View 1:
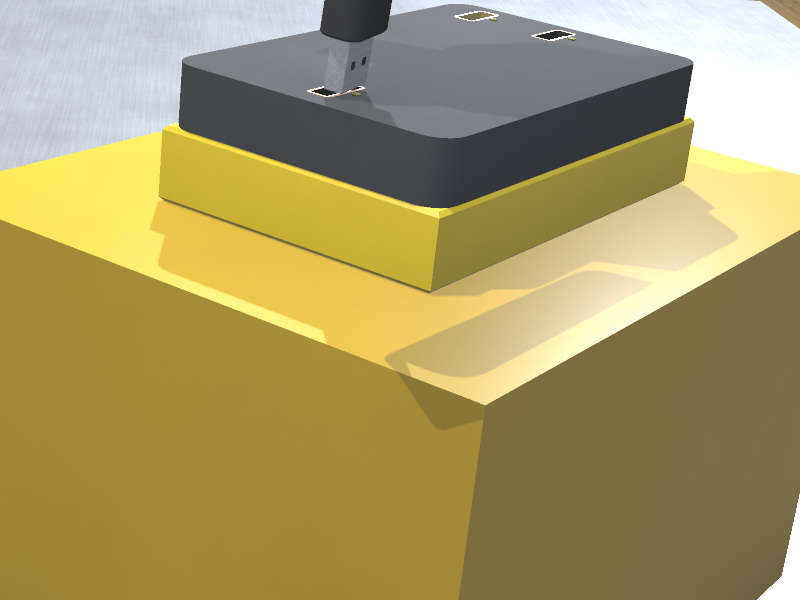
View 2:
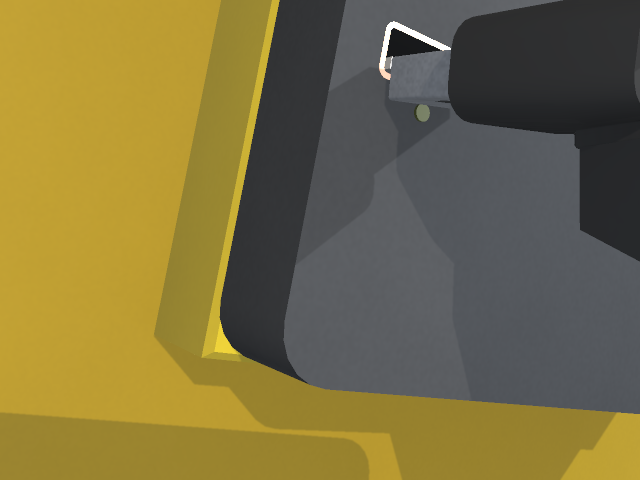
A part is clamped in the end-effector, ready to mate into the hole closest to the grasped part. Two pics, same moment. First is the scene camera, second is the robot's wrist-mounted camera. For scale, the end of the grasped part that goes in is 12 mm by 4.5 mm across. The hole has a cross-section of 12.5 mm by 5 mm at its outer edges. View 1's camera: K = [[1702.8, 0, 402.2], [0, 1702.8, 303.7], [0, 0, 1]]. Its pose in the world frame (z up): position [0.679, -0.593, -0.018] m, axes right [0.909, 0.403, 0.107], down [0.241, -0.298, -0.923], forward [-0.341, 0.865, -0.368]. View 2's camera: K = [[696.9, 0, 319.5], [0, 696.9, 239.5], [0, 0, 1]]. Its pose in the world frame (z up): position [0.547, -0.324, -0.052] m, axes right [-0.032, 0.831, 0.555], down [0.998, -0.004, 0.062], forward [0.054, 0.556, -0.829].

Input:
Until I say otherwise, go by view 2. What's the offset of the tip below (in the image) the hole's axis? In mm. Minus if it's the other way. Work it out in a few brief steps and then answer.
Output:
Tip at (431, 85), hole at (429, 67)
Gap along the axis ≈ 1.4 mm
Pushed straight in, it lands at (423, 86)
Its miss has a component of 17.9 px toward the bottom of the picture
Scale that way ≈ 9.09 px/mm
Offset = 17.9 / 9.09 = 2.0 mm
=> 2.0
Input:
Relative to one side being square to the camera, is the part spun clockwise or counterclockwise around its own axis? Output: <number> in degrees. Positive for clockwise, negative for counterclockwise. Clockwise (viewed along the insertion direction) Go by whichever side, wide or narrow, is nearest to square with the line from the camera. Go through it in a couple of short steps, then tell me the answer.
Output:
Across its tip, its midline runs from (429, 105) to (433, 64)
Square to the camera, that would run from (432, 105) to (430, 64)
So it's rolled about 10° clockwise
=> 10
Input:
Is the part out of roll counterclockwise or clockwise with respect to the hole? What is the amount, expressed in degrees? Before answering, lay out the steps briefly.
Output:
Across its tip, its midline runs from (429, 105) to (433, 64)
Matched to the hole, that would run from (426, 105) to (436, 65)
So it's rolled about 11° counterclockwise
=> 11° counterclockwise
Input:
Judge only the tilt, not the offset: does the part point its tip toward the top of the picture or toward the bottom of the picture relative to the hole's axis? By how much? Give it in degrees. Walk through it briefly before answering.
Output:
Tip at (431, 85)
20 mm back along its center line: (586, 73)
If it were straight, that would be at (590, 57)
The difference has a component of 15.5 px toward the bottom of the picture
At about 11.76 px/mm, that's 15.5 / 11.76 = 1.3 mm
Its tail end leans asin(1.3 / 20) = 4° that way, so its tip points toward the top of the picture
=> 4° up
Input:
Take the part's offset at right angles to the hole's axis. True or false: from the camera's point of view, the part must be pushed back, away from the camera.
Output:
True
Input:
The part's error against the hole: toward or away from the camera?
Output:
Toward
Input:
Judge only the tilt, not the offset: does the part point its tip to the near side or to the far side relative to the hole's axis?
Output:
Far side
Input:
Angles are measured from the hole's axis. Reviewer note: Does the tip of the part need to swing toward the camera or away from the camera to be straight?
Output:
The tip needs to swing 2° toward the camera.
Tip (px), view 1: (344, 86)
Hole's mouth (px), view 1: (336, 89)
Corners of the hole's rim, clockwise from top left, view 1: (309, 91), (344, 82), (362, 88), (328, 96)
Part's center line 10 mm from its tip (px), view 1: (352, 40)
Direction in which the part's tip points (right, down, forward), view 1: [-0.17, 0.90, 0.41]
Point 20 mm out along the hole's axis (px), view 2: (583, 35)
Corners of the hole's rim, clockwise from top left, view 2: (391, 26), (471, 64), (463, 104), (383, 71)
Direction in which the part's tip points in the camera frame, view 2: [-0.54, -0.13, 0.83]
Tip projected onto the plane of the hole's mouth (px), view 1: (344, 92)
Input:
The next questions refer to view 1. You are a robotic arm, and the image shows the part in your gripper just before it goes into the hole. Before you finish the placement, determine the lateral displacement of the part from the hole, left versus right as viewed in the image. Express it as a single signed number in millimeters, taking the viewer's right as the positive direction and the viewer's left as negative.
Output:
+1.7 mm
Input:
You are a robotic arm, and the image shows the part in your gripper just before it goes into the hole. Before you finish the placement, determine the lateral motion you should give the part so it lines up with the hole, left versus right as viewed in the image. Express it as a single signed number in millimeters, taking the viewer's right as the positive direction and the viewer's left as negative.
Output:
-1.7 mm
